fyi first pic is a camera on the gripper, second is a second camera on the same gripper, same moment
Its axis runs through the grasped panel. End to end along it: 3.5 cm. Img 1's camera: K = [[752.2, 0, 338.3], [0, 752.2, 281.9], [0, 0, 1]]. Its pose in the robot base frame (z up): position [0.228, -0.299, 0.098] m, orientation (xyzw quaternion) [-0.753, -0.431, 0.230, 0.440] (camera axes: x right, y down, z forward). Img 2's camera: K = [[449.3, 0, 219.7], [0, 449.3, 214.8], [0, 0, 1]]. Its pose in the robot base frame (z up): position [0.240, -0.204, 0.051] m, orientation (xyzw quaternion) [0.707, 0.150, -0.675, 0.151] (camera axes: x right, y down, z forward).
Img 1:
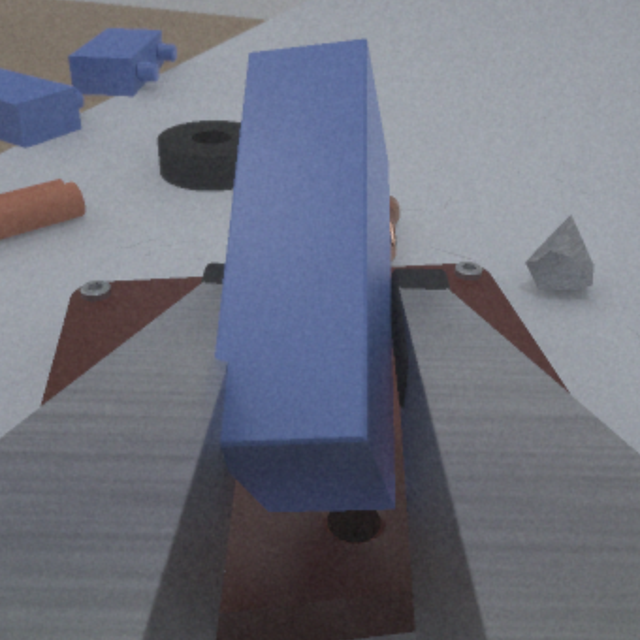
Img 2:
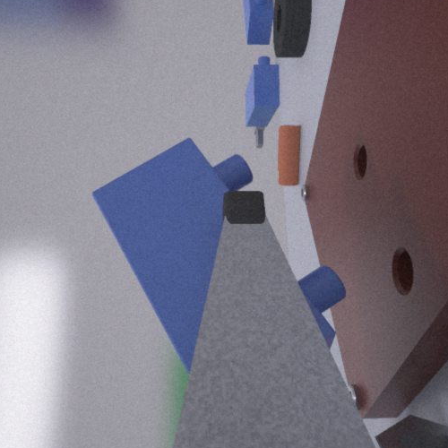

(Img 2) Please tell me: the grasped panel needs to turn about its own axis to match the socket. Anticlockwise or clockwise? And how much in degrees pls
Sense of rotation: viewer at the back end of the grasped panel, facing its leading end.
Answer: 12° anticlockwise

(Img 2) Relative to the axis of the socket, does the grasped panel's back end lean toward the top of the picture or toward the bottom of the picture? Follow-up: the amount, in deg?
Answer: 30° down

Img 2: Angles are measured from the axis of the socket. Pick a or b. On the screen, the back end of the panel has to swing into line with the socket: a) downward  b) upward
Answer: b

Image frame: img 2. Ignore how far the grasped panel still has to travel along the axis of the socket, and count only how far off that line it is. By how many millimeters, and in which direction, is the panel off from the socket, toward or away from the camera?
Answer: 2.1 mm toward the camera

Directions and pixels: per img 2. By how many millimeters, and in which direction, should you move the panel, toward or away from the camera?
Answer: 2.1 mm away from the camera

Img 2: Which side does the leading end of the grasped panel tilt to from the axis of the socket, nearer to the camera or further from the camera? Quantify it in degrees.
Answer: 7° further

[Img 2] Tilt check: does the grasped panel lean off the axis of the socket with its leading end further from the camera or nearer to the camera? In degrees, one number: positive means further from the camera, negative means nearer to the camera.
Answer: +7

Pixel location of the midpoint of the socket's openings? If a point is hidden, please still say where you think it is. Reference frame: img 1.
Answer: (336, 439)

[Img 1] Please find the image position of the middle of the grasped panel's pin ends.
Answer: (345, 343)

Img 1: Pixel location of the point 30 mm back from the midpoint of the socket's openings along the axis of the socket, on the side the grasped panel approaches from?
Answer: (342, 289)

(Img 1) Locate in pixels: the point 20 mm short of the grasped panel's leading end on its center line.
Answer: (321, 276)

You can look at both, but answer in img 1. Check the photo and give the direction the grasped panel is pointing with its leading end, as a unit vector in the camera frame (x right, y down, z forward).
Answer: [0.17, 0.51, 0.85]

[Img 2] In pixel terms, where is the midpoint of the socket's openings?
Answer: (378, 210)

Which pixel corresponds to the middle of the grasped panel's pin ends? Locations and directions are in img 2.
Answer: (286, 219)

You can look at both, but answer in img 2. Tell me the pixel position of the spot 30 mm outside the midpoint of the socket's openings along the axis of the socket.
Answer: (250, 211)

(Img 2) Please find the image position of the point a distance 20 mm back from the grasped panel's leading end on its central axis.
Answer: (211, 265)

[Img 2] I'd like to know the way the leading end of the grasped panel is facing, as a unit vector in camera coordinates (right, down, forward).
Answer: [0.85, -0.51, 0.14]

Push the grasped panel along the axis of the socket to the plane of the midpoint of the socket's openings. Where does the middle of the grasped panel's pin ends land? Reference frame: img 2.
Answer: (382, 218)

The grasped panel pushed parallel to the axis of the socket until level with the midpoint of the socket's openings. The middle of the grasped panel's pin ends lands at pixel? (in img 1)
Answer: (340, 450)

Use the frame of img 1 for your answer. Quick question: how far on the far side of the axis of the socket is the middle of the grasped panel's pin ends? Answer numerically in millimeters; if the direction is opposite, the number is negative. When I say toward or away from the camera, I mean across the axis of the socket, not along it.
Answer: -2.7
